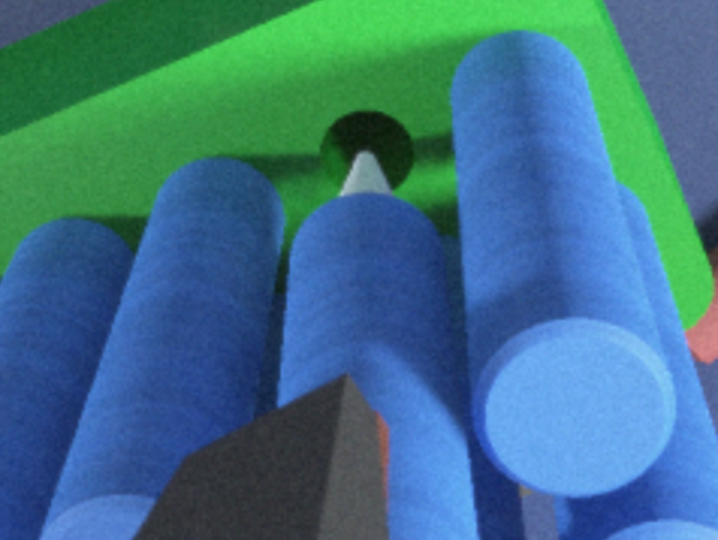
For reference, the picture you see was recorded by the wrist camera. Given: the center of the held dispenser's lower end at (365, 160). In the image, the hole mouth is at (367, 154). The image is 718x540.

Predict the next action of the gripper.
It's lined up and straight, so push it straight in.
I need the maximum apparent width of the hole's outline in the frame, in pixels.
95 px
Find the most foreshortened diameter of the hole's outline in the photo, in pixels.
87 px
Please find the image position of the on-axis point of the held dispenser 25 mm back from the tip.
(367, 247)
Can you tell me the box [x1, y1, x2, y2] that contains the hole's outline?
[319, 109, 414, 197]
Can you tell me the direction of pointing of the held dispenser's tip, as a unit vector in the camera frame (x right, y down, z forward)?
[0.00, -0.28, 0.96]
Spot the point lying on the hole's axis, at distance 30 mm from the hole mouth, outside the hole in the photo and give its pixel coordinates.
(360, 263)
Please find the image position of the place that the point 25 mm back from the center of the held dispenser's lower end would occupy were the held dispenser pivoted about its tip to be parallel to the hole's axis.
(360, 250)
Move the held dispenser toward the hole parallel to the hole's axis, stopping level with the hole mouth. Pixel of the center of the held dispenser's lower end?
(366, 154)
